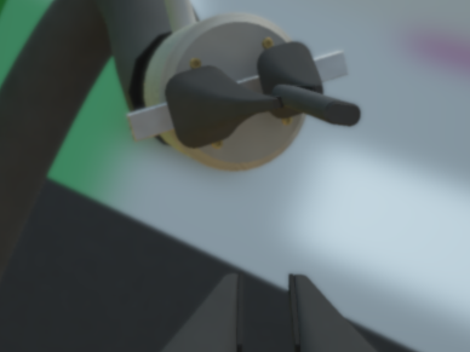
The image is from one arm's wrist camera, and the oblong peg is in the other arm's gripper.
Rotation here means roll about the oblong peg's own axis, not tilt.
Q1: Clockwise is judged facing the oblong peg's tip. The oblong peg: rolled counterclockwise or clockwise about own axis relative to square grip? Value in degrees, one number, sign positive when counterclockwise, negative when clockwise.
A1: -23.5
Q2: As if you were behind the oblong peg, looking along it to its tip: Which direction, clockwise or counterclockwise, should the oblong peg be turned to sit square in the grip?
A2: clockwise
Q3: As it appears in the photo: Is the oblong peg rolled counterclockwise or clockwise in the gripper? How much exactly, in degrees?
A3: 23.5 degrees clockwise
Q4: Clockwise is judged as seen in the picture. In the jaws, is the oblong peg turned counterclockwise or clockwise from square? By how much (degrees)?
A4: 23.5 degrees clockwise
